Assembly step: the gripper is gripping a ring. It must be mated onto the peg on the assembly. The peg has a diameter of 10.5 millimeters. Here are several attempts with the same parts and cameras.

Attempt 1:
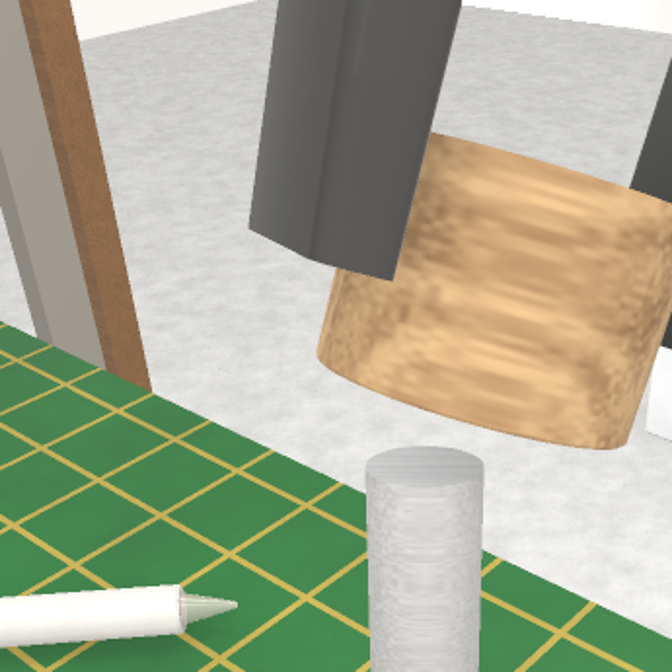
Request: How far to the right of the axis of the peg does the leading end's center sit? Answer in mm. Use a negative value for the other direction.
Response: +4.0
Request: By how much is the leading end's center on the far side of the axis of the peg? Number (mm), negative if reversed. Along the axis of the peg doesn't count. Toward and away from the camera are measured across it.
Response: +0.5
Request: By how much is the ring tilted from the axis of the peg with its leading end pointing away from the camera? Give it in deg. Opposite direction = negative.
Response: -8
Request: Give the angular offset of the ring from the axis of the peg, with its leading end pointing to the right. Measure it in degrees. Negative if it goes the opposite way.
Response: -15
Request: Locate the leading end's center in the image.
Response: (471, 397)
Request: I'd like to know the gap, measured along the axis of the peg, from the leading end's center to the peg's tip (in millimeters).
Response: 6.0 mm

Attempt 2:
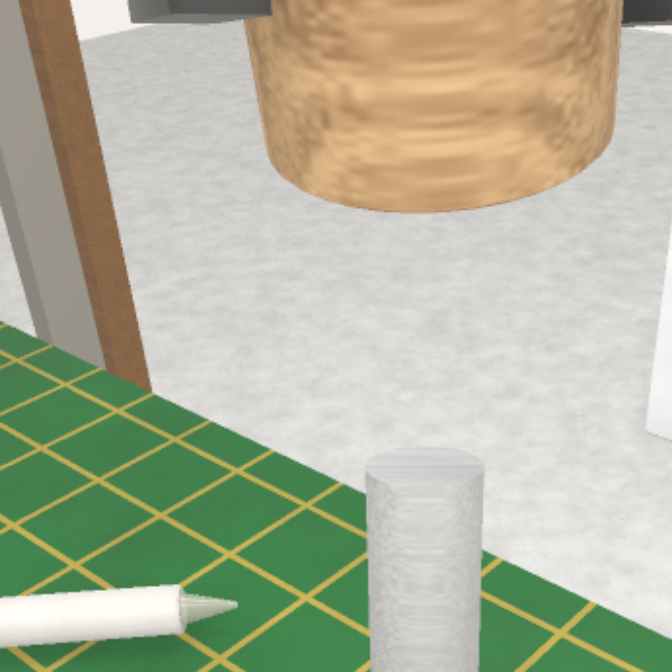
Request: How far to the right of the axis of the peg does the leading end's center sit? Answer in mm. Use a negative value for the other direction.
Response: +1.1
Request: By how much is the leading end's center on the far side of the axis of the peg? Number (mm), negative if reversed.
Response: +3.7
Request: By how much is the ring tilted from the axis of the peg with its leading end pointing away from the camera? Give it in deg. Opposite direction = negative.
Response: +20
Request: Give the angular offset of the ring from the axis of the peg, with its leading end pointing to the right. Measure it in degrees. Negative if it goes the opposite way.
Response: +4
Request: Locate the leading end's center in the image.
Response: (439, 131)
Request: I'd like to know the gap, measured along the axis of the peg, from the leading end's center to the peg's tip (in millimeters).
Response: 26.8 mm

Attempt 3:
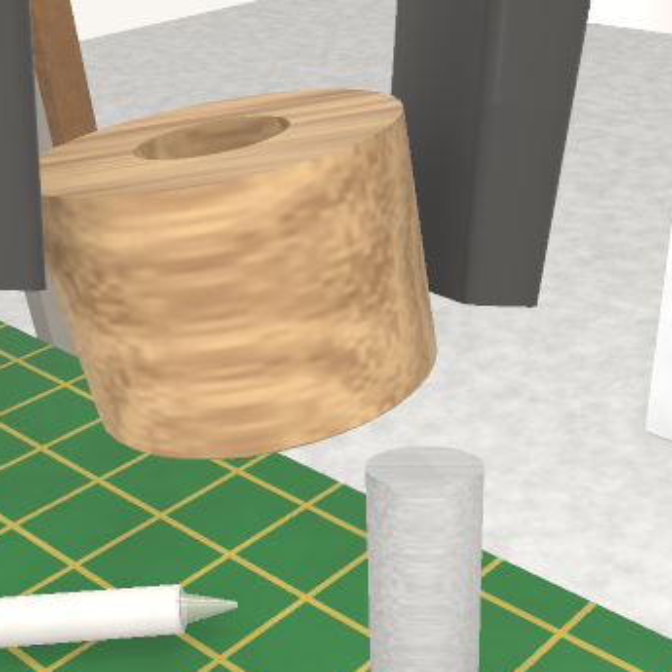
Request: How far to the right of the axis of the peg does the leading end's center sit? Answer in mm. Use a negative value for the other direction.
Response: -12.7
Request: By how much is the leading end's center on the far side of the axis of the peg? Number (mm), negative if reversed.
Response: -2.4
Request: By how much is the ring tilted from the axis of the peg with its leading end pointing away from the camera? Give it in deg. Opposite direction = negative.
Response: +8
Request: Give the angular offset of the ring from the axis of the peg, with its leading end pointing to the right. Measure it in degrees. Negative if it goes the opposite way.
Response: +8
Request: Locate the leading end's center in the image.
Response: (270, 376)
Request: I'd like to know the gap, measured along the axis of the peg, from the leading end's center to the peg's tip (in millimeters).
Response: 8.9 mm

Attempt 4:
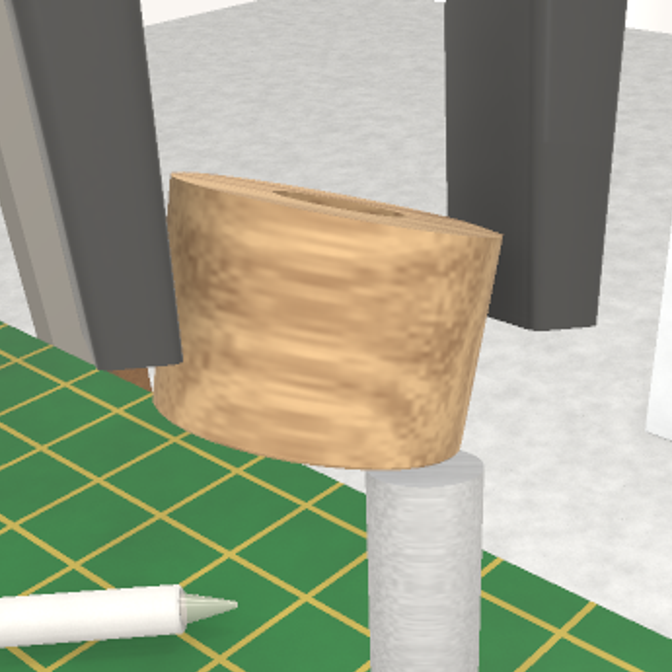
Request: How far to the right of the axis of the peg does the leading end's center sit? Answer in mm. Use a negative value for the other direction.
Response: -10.0
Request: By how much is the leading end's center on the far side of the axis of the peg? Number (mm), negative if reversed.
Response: +4.0
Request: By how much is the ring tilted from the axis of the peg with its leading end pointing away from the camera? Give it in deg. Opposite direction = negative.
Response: -3
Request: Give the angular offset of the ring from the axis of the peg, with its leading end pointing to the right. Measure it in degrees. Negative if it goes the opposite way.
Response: -10
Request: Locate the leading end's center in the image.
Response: (310, 420)
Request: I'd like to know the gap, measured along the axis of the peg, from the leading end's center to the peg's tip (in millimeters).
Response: 3.0 mm

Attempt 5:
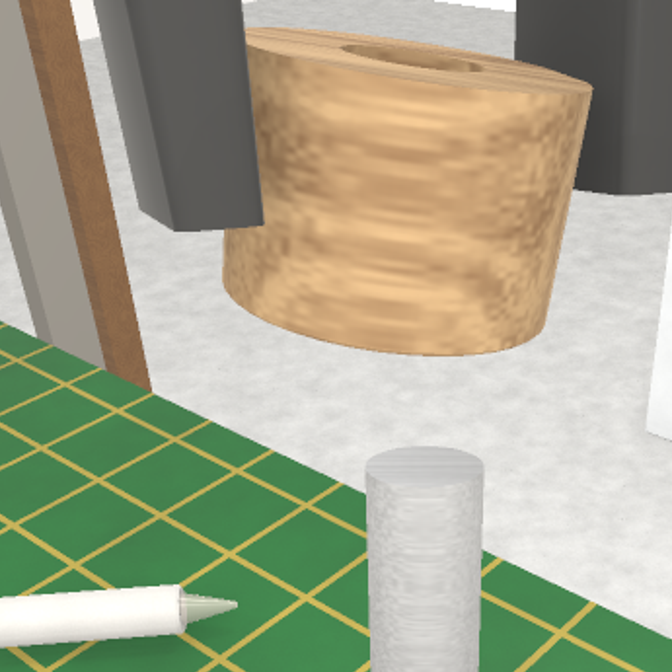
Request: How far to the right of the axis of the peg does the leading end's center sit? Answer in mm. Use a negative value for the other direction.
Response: -3.2
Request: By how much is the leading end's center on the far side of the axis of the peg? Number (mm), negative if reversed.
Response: +3.9
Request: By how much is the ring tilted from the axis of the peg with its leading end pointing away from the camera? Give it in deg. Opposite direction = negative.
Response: +6
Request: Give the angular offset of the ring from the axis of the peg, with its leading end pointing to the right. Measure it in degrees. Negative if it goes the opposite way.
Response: -8
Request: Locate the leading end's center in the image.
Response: (386, 298)
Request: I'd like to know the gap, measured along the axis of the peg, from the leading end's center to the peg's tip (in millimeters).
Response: 13.7 mm

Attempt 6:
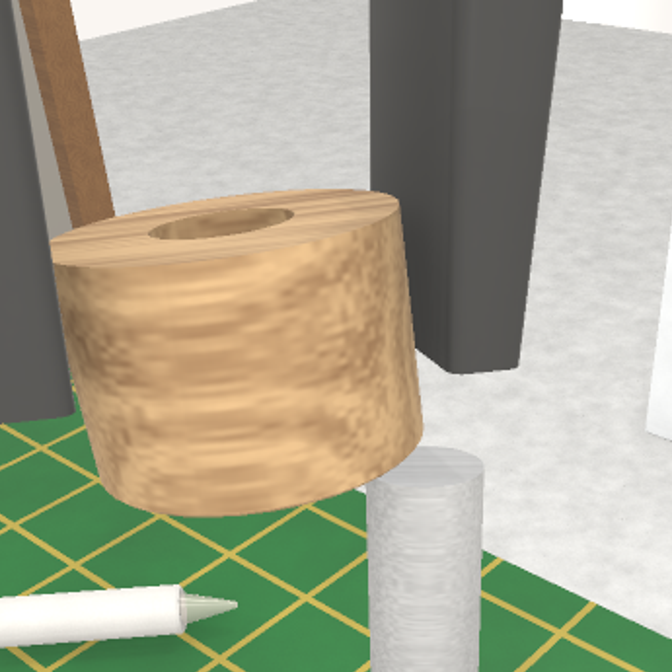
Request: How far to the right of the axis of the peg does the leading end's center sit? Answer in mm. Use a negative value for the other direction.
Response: -13.8
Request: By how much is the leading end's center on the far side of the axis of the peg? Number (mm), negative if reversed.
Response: -0.6
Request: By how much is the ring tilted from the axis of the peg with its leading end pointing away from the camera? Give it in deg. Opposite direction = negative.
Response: +2
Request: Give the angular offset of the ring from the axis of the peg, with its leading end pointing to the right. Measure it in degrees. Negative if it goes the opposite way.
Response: +6
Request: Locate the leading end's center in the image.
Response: (264, 447)
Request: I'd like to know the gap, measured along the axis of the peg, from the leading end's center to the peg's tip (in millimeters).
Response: 2.3 mm

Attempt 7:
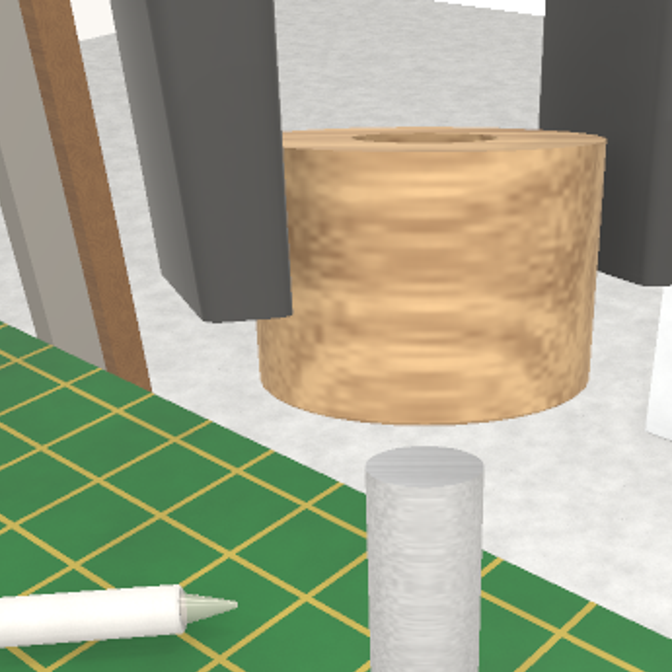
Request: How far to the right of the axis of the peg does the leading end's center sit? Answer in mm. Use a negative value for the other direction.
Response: 0.0
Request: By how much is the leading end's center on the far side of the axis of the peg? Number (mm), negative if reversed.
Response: 0.0
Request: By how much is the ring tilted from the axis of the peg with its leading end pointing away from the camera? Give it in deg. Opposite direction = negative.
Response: 0
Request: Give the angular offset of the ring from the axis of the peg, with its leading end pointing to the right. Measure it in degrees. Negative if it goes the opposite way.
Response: 0
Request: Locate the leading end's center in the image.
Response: (424, 375)
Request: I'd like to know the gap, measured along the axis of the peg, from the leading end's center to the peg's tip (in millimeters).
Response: 8.0 mm

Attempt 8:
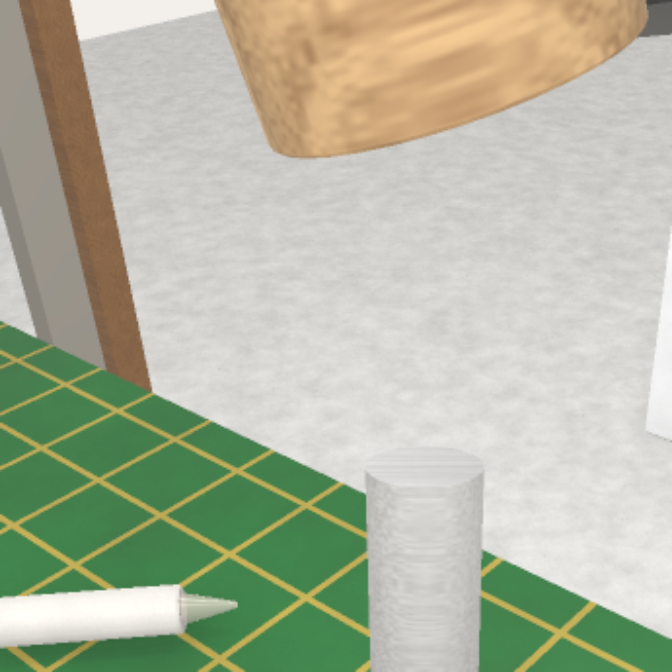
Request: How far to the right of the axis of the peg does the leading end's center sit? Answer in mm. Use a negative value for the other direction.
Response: +2.0
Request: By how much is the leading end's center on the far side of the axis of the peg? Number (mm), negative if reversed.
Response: -4.8
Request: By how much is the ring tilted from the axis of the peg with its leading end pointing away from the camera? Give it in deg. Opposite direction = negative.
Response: +10
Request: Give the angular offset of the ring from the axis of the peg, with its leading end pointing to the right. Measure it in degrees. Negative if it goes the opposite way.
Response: +17
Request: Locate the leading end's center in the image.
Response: (452, 80)
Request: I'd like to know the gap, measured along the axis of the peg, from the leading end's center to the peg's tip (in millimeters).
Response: 30.5 mm
